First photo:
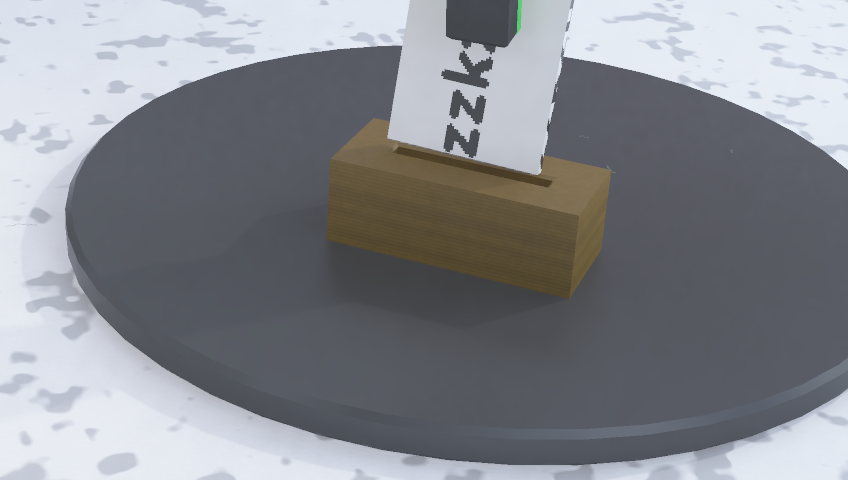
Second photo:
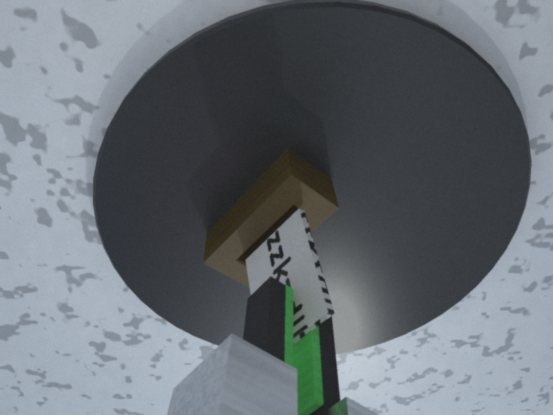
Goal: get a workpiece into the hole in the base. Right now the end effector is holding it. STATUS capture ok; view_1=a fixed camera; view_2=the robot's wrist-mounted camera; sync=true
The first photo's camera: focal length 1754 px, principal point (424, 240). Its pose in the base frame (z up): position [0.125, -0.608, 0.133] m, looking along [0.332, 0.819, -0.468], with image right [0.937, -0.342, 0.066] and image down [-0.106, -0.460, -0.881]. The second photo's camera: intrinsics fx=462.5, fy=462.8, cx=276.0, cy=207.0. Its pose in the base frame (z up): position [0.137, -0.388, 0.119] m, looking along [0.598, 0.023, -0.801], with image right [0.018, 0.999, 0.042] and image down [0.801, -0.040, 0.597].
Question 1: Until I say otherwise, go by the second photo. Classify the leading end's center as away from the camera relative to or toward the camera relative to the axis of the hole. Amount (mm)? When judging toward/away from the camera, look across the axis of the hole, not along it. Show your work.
The second photo: leading end at (273, 236), hole at (268, 236)
The first photo: leading end at (463, 156), hole at (471, 164)
Let g be the gap along the axis, d the offset away from the second photo's camera, and s the offset to the right in the second photo
s ≈ 1.5 mm
In the second photo it looks -0.1 mm out along the axis: 0.65 g + 0.76 d - 0.01 s = -0.1
In the first photo it looks -1.3 mm across the axis (right is positive): 0.91 d - 0.41 s = -1.3
Solving: g = 0.7 mm, d = -0.8 mm
Answer: toward, 0.8 mm
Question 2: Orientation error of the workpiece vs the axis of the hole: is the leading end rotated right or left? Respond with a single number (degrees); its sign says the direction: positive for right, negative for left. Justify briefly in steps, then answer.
Leading end at (273, 236)
30 mm back along its center line: (294, 331)
If it were straight, that would be at (278, 321)
The difference has a component of 15.5 px right
At about 4.36 px/mm, that's 15.5 / 4.36 = 3.6 mm
Its back end leans asin(3.6 / 30) = 7° that way, so its leading end points left
Answer: -7
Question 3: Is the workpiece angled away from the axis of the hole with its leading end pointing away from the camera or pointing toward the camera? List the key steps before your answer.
If it were straight, the workpiece would be seen about 40° from end-on
It's seen about 49° from end-on
Its back end leans 49 - 40 = 9° away from the camera, so its leading end points toward the camera
Answer: toward
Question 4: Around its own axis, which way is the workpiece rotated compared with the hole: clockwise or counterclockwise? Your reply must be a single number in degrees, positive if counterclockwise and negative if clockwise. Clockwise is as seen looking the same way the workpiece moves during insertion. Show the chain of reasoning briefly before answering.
Across its leading end, its midline runs from (248, 260) to (301, 209)
Matched to the hole, that would run from (247, 260) to (302, 209)
So it's rolled about 2° counterclockwise
Answer: 2
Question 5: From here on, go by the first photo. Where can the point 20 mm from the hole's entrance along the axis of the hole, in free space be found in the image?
(482, 40)
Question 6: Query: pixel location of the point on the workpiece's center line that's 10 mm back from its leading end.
(474, 92)
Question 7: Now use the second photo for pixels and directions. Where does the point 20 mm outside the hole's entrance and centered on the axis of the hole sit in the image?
(270, 289)
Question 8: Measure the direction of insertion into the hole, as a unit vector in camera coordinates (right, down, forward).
[-0.04, -0.60, 0.80]
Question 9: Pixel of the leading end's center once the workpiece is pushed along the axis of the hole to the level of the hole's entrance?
(273, 234)
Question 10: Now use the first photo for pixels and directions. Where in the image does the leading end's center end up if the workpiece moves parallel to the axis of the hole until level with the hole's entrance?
(462, 160)
